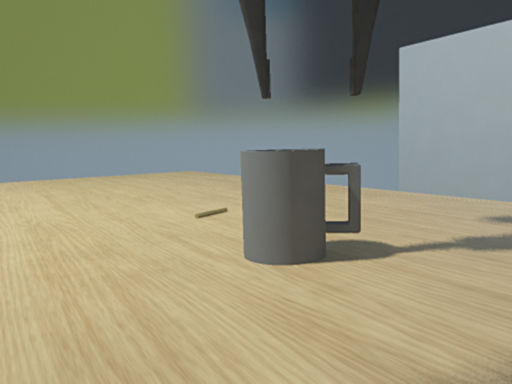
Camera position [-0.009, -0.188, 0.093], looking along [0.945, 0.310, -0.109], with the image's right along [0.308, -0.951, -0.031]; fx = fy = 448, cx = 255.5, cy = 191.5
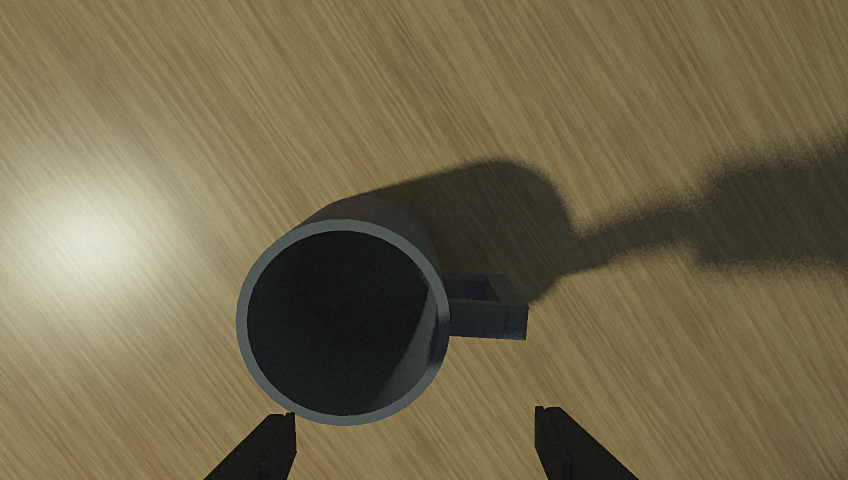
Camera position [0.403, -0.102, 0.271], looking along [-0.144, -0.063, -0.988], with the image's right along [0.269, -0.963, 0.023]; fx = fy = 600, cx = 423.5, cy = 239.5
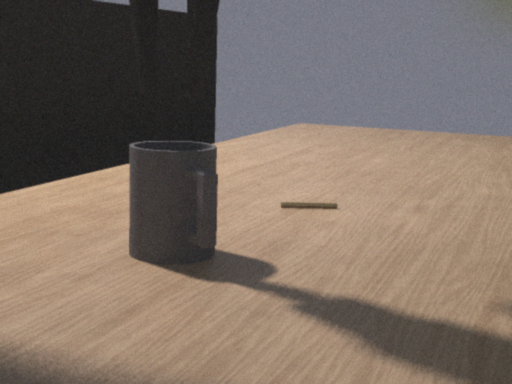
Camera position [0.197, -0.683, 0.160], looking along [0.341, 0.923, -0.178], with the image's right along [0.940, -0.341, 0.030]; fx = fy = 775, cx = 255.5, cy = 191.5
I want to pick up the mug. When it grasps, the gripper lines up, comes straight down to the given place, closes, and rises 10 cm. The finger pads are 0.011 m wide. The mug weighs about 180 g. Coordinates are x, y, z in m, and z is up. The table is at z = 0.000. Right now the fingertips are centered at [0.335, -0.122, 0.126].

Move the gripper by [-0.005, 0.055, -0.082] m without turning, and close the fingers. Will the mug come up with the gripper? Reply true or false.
true

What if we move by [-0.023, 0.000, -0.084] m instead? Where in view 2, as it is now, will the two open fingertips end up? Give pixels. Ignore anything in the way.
[322, 383] and [474, 380]

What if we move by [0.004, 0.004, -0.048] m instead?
[314, 350] and [496, 346]

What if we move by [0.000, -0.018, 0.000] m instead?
[366, 449] and [601, 443]

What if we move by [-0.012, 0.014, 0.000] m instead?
[231, 461] and [468, 455]
